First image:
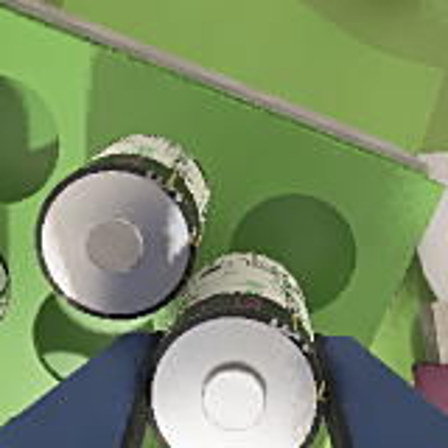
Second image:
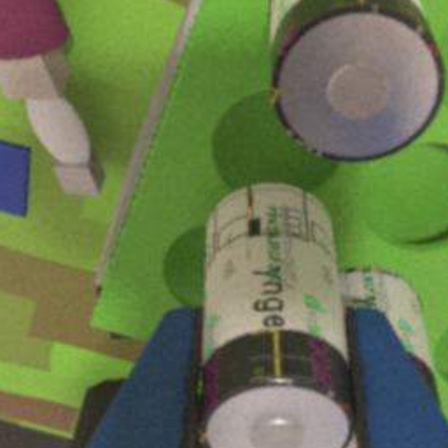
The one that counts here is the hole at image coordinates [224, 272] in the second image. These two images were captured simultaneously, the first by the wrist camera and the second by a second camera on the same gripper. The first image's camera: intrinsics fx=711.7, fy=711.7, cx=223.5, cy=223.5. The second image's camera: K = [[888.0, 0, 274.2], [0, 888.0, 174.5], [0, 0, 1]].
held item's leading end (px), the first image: (243, 313)
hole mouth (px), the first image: (292, 256)
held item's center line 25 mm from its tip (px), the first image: (239, 347)
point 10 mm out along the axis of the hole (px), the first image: (295, 270)
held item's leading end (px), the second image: (269, 230)
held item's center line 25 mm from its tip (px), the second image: (273, 319)
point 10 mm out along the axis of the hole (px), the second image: (221, 301)
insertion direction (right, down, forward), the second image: [0.00, -0.52, 0.85]
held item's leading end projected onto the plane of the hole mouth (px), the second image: (269, 226)
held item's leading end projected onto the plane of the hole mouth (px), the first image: (243, 310)

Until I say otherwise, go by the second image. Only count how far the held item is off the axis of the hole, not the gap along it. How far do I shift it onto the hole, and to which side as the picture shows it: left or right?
9.3 mm to the left

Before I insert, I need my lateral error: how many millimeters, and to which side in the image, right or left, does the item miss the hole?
9.3 mm, right

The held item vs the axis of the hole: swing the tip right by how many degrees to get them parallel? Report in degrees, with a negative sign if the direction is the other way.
2.2

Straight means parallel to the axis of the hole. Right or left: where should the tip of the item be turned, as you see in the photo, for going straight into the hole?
right

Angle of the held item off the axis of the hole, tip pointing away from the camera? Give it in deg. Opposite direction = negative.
-6.6

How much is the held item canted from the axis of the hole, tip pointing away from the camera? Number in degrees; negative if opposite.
-6.6

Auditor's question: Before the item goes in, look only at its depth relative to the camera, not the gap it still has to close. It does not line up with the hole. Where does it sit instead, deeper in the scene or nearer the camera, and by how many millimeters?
Nearer the camera, 12.7 mm

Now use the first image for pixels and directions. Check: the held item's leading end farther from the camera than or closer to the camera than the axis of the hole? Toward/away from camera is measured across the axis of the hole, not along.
farther

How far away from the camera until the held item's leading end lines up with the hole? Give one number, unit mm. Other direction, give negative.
-10.8
